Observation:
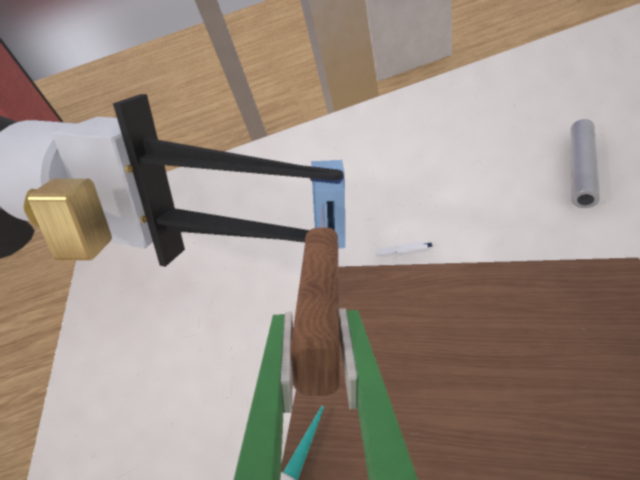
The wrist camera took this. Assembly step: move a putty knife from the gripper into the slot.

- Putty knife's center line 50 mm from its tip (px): (321, 269)
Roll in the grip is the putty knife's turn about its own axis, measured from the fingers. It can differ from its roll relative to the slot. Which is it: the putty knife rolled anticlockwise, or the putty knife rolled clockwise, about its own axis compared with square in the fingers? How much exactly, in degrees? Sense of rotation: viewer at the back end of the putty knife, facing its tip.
Anticlockwise, 0.1 deg
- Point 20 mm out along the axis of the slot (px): (333, 241)
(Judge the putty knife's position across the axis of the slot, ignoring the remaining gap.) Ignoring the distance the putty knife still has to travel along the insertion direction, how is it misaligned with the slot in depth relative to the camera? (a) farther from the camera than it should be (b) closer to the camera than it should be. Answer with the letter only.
b
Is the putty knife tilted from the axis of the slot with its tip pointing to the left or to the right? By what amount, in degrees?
Right, 3.4 deg
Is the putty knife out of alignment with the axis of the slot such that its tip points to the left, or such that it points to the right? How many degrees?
Right, 3.4 deg
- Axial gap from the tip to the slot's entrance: 3.5 mm
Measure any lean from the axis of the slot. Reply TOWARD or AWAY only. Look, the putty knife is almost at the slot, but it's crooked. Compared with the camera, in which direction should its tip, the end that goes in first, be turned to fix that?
TOWARD
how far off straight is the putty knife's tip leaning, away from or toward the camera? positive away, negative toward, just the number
+3.6°
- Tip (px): (324, 217)
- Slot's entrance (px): (331, 221)
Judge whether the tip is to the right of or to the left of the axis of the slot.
Left
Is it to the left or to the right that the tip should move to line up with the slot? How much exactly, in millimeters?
Right, 3.2 mm
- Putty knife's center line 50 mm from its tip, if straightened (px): (329, 275)
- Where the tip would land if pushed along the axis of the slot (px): (324, 214)
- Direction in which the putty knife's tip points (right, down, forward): [0.03, -0.47, 0.88]
